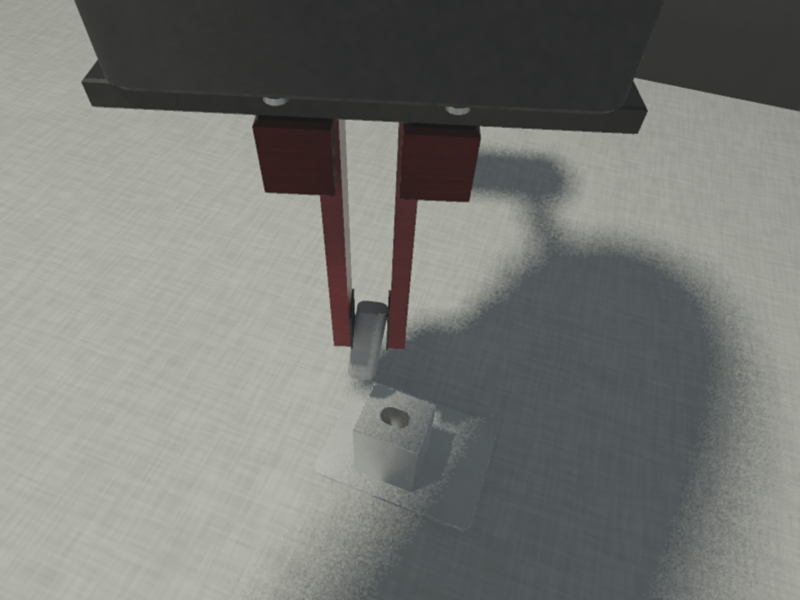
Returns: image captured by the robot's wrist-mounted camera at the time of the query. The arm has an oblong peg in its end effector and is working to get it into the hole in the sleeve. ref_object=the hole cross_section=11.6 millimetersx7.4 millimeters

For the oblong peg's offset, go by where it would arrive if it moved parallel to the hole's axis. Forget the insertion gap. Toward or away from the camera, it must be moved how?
Toward the camera
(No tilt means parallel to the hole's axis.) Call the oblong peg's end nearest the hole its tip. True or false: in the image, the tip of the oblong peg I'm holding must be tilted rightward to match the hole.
True
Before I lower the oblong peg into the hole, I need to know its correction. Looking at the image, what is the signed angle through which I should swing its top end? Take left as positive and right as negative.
6.4°
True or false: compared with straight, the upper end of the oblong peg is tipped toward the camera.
False
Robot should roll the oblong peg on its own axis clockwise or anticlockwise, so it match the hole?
clockwise
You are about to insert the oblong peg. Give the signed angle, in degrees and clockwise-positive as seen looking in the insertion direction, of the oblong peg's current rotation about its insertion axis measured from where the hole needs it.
-19.5°
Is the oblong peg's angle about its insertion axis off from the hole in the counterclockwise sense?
Yes.
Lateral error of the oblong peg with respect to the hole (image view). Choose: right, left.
Left
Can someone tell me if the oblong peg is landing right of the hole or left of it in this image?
It's landing left of it.
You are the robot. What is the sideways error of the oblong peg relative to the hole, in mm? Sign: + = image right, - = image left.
-13 mm
